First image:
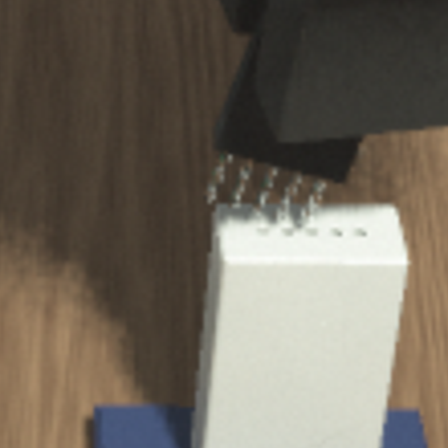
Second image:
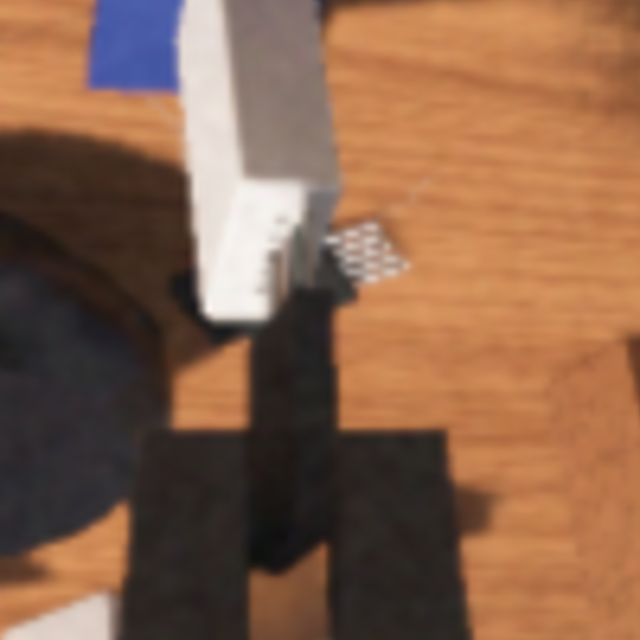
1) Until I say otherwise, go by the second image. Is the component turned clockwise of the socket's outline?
Yes.
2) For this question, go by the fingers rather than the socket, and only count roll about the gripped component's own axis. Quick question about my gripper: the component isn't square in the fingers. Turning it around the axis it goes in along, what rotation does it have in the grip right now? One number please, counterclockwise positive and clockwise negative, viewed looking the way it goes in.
-17°
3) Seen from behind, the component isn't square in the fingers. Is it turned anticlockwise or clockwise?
clockwise
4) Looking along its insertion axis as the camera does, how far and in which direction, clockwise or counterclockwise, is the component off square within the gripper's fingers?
It's 17° clockwise off square in the fingers.
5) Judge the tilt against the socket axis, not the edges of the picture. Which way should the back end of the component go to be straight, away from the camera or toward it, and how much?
Toward the camera, 11 degrees.
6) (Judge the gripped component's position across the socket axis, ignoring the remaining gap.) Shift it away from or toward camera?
Away
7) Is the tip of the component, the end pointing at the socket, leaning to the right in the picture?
Yes
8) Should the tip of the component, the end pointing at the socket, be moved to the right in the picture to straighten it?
No
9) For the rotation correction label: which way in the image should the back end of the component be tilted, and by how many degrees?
Right, 7°
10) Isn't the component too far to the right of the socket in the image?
Yes
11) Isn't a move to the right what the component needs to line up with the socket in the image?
No
